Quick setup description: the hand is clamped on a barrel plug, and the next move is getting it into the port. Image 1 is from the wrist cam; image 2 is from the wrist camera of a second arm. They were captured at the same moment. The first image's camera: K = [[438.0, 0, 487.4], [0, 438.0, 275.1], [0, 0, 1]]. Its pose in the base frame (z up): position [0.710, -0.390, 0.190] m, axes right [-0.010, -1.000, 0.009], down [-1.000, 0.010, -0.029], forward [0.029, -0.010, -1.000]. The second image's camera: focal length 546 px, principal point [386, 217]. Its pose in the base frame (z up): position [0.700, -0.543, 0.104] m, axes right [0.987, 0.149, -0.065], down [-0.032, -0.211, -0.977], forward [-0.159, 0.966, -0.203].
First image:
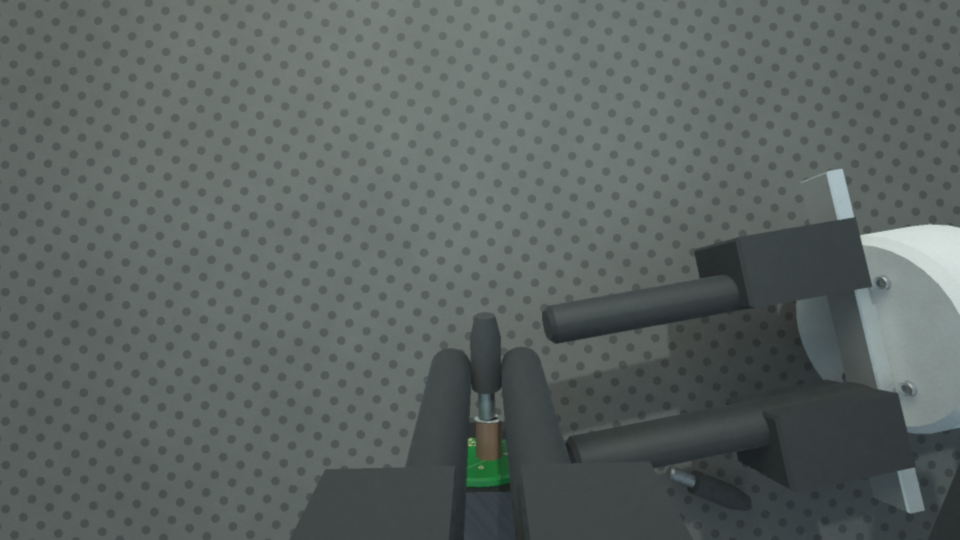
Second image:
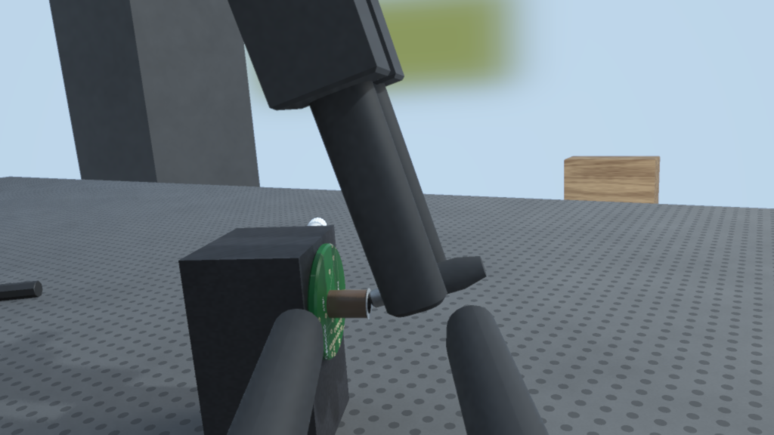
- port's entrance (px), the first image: [488, 418]
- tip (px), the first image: [487, 417]
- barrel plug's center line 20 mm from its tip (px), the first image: [485, 360]
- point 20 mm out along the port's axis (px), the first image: [488, 356]
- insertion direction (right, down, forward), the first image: [0.01, 1.00, -0.03]
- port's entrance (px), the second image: [369, 303]
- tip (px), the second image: [371, 299]
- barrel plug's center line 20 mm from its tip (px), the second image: [434, 280]
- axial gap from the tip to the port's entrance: 0.7 mm
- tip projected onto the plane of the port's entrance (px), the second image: [369, 299]
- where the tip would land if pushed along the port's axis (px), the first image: [487, 419]
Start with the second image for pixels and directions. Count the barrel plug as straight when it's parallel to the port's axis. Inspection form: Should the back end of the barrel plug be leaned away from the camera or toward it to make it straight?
The back end should be leaned 5.4° away from the camera.
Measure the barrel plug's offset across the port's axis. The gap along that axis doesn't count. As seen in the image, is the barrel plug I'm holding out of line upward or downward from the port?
upward
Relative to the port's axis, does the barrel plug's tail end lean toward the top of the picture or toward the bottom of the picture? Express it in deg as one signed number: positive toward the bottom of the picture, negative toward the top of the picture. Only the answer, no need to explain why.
-15.4
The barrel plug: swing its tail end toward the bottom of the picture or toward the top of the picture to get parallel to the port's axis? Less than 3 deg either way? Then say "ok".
down
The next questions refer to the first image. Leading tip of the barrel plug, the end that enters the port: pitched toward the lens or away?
Away
